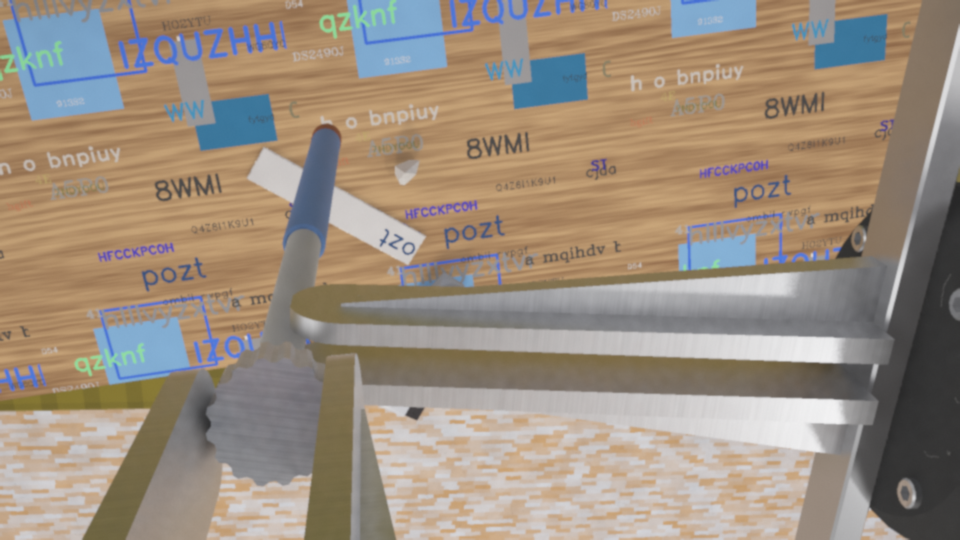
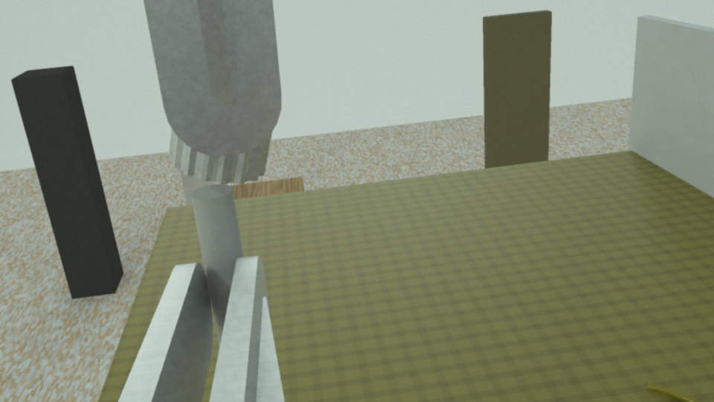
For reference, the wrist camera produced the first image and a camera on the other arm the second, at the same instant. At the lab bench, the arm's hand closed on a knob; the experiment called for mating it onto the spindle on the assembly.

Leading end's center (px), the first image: (276, 398)
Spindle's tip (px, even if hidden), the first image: (272, 392)
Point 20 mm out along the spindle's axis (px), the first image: (255, 469)
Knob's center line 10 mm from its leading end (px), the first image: (274, 413)
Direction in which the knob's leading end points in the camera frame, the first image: [-0.19, -0.06, 0.98]
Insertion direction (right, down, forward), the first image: [-0.11, -0.35, 0.93]
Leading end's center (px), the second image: (217, 163)
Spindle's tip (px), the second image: (211, 191)
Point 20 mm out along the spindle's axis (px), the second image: (191, 75)
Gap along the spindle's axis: 5.2 mm
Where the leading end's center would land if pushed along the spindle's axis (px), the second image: (222, 192)
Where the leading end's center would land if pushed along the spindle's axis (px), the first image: (279, 380)

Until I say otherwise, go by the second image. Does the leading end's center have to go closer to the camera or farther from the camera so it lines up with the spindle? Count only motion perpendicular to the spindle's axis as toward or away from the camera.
Farther

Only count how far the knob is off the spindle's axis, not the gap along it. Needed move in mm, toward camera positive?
-1.4 mm

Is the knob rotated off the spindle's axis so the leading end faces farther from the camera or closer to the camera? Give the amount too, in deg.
Farther, 7°

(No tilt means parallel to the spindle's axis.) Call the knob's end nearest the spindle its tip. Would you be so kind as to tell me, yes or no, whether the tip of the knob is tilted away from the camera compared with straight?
Yes

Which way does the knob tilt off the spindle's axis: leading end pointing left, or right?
Left

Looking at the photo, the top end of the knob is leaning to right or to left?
right
